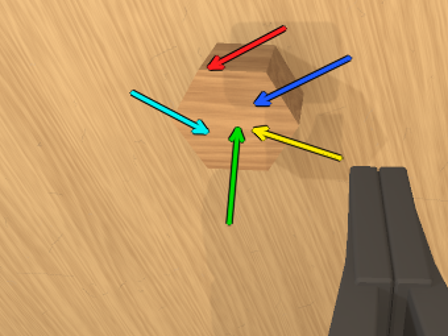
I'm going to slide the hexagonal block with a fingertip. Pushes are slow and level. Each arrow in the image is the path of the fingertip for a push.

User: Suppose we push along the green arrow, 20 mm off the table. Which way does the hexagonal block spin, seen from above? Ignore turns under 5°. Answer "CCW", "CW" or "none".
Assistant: none
